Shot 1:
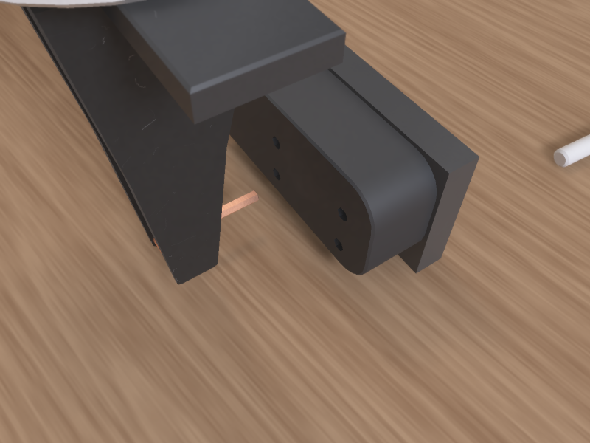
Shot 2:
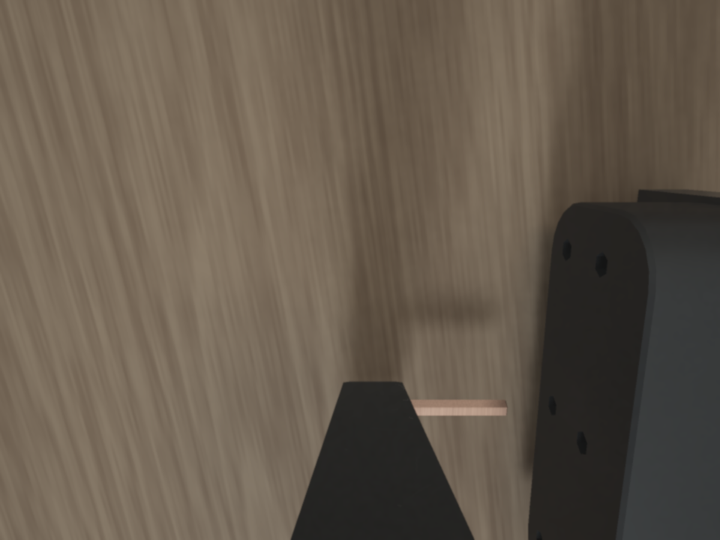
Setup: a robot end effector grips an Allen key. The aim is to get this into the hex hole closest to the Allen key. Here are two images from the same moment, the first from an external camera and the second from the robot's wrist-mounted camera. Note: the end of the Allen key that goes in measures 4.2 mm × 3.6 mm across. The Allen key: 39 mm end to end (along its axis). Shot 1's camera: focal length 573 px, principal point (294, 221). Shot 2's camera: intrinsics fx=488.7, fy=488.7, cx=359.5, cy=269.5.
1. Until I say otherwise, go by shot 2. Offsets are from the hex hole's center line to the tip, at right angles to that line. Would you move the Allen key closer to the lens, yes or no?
Yes

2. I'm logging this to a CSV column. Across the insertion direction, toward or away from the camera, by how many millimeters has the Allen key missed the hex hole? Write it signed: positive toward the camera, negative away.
-3.7

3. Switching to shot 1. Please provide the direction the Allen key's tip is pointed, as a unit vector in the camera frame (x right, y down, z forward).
[0.83, -0.43, 0.36]

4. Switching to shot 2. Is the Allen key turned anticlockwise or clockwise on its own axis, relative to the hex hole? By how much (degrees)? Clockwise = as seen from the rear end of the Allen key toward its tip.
clockwise, 1°

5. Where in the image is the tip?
(505, 407)

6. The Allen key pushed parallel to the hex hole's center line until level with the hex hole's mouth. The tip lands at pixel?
(546, 407)

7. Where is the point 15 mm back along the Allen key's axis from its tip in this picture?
(443, 407)

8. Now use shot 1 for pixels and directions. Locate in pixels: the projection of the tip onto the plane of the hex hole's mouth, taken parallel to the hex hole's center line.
(280, 183)

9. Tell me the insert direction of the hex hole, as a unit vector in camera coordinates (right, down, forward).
[0.83, -0.43, 0.36]

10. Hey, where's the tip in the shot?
(256, 195)

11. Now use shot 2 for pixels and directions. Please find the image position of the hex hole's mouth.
(552, 405)

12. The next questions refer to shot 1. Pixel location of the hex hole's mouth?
(276, 174)

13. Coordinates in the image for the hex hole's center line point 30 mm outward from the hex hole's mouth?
(202, 210)

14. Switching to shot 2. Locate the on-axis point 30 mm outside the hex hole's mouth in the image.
(424, 405)

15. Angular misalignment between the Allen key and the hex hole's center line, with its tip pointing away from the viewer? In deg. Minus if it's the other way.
0

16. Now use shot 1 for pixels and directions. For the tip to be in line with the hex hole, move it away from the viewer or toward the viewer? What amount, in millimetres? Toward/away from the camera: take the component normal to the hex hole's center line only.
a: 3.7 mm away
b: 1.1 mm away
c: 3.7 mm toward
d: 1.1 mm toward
d

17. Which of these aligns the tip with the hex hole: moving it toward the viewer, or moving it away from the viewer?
toward

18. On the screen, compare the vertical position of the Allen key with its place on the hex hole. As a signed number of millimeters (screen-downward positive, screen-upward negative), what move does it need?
-3.6 mm

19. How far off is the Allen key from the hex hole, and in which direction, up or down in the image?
3.6 mm down
